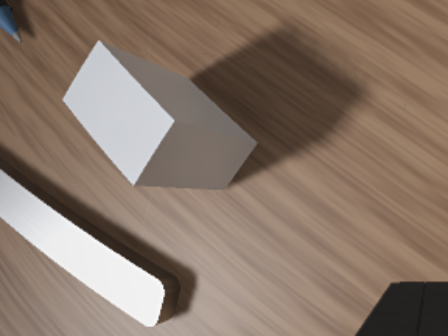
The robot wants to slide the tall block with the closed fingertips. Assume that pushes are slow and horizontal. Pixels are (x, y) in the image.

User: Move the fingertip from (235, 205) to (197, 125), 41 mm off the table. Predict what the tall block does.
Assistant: It slides, and turns counterclockwise by about 15° (seen from above).
